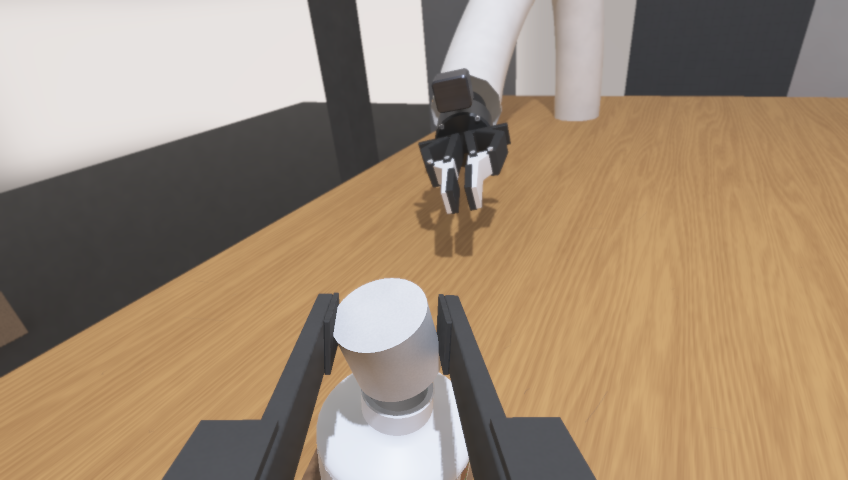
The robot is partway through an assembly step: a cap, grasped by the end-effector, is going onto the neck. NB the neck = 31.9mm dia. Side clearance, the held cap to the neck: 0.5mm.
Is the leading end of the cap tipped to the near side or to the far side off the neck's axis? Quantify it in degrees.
7 degrees to the far side
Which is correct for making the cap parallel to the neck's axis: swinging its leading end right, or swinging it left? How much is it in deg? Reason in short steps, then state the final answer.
Leading end at [398, 362]
30 mm back along its center line: [379, 313]
If it were straight, that would be at [401, 306]
The difference has a component of 21.1 px left
At about 2.62 px/mm, that's 21.1 / 2.62 = 8.1 mm
Its rear end leans asin(8.1 / 30) = 16° that way, so its leading end points right
Final answer: 16 degrees left
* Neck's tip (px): [398, 385]
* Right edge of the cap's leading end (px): [442, 355]
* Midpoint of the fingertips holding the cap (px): [388, 316]
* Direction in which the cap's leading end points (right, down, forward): [0.21, 0.78, 0.59]
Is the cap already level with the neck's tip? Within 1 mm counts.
No
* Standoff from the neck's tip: 13.1 mm
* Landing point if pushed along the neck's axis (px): [398, 383]
